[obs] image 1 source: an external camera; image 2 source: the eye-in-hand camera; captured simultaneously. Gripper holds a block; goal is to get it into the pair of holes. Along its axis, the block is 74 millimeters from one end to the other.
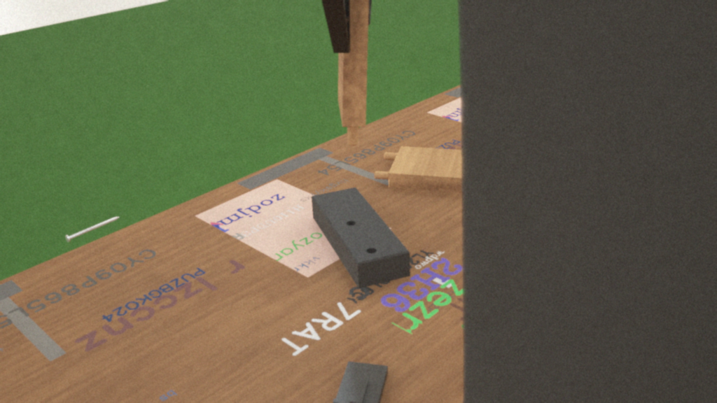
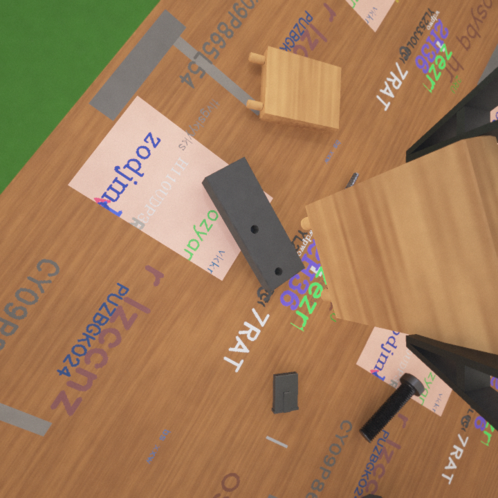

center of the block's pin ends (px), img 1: [350, 133]
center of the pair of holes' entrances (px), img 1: [360, 236]
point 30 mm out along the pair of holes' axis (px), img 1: [358, 191]
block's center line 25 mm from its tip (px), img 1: [351, 88]
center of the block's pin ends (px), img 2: [315, 259]
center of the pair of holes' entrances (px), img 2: [266, 250]
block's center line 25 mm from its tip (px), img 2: [352, 256]
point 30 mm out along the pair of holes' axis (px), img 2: [285, 250]
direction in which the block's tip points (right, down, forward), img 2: [-0.35, 0.08, 0.93]
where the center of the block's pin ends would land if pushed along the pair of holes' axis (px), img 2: [264, 256]
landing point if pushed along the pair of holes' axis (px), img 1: [356, 239]
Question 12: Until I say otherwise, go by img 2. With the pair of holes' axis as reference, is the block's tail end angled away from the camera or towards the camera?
away
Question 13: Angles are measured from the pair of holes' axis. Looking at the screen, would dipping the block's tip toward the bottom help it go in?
No
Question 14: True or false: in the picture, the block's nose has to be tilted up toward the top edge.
True
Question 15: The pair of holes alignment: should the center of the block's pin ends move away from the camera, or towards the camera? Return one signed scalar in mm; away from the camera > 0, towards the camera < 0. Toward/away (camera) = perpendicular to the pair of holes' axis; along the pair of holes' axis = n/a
2.0
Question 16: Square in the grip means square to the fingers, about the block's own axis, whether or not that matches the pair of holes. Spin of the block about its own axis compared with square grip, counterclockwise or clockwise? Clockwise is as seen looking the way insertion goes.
counterclockwise
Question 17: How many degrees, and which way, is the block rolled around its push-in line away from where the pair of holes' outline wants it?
16.0° clockwise.
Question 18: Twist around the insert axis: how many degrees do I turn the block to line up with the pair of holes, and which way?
16.0°, counterclockwise
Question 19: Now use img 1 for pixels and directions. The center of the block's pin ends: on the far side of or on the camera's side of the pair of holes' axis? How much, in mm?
3.5 mm to the camera's side
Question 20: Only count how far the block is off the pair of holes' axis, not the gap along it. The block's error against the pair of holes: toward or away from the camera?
Toward
